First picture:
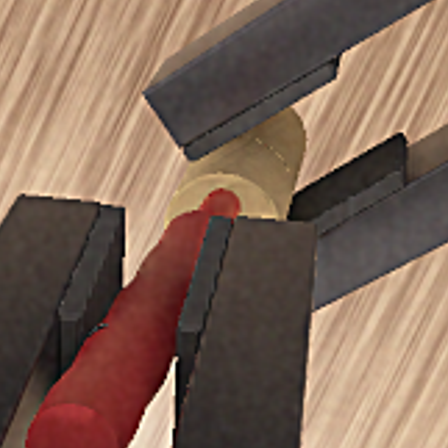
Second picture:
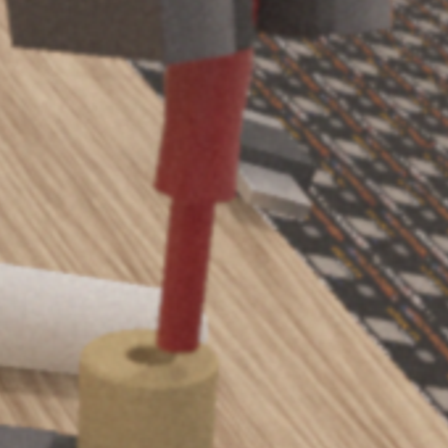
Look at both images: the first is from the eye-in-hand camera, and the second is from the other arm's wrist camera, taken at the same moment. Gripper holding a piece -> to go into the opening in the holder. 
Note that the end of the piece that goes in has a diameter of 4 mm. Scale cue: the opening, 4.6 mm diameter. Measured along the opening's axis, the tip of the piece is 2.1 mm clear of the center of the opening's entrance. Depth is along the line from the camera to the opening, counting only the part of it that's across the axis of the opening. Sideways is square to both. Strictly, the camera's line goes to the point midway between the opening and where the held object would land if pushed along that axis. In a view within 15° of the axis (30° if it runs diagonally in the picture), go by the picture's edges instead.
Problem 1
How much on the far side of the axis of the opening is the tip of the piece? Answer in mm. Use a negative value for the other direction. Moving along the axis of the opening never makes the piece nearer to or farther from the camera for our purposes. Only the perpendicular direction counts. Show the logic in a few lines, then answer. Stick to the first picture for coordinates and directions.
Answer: The first picture: leading end at (222, 206), opening at (222, 229)
The second picture: leading end at (177, 345), opening at (150, 354)
Let g be the gap along the axis, d the offset away from the first picture's camera, and s the offset to the right in the first picture
s ≈ -0.9 mm
In the first picture it looks -2.4 mm out along the axis: 0.33 g + 0.94 d + 0.01 s = -2.4
In the second picture it looks 0.9 mm out along the axis: 0.91 g + 0.36 d - 0.19 s = 0.9
Solving: g = 2.1 mm, d = -3.3 mm
So: -3.3

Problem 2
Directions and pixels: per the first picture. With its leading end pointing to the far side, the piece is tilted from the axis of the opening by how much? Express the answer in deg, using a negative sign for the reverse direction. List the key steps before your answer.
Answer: If it were straight, the piece would be seen about 19° from end-on
It's seen about 18° from end-on
Its rear end leans 19 - 18 = 1° to the near side, so its leading end points to the far side
So: 1

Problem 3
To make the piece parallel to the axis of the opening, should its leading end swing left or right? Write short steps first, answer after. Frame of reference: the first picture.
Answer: Leading end at (222, 206)
50 mm back along its center line: (120, 369)
If it were straight, that would be at (146, 389)
The difference has a component of 32.0 px left
At about 12.66 px/mm, that's 32.0 / 12.66 = 2.5 mm
Its rear end leans asin(2.5 / 50) = 3° that way, so its leading end points right
So: Left

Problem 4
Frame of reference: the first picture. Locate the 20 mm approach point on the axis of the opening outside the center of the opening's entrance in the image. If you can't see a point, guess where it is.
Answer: (197, 292)

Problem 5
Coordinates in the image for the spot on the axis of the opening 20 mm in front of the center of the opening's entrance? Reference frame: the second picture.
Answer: (160, 144)

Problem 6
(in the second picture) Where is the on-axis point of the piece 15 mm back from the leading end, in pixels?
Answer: (195, 187)

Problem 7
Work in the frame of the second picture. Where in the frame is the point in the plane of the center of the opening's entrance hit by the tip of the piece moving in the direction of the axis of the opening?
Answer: (175, 367)

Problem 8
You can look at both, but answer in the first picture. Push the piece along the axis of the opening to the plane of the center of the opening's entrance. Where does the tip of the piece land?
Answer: (225, 200)

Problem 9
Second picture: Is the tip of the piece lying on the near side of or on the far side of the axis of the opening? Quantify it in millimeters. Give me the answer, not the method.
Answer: Near side, 2.5 mm

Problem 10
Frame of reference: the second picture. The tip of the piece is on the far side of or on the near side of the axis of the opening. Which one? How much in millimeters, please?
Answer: Near side, 2.5 mm
